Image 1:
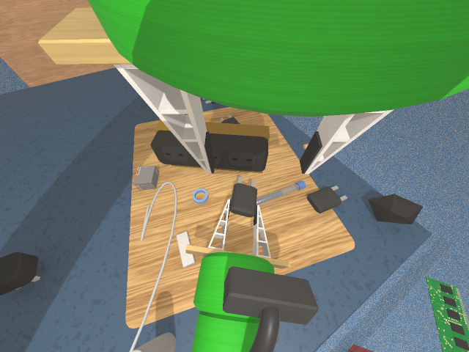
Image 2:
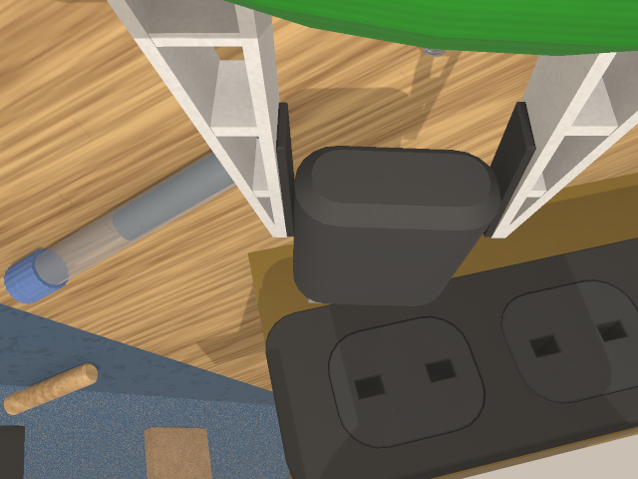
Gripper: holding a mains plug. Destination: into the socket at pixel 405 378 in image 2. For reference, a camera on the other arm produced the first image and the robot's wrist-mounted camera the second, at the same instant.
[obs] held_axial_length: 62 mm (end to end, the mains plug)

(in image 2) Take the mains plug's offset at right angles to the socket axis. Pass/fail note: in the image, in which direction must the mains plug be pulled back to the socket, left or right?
Right
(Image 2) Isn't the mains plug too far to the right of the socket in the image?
No
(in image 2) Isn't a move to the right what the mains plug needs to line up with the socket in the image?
Yes
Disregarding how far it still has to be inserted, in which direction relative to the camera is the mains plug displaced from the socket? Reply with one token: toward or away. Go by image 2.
away
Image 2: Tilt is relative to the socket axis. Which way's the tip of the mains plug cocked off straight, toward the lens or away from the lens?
Away
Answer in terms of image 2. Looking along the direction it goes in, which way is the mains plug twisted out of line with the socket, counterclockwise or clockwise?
It's twisted 14° clockwise out of line.
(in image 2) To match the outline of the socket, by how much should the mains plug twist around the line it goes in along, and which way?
Anticlockwise, 14°.
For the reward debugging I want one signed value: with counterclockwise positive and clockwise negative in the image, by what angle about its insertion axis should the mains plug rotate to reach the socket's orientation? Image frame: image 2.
14°
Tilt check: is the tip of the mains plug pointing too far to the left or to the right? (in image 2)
left
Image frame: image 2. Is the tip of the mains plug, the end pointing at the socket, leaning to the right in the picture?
No
